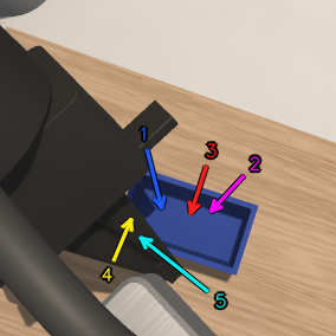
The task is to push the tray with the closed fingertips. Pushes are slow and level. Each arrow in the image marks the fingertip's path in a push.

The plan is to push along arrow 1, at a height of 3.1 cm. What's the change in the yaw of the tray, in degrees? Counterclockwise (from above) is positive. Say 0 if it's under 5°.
26
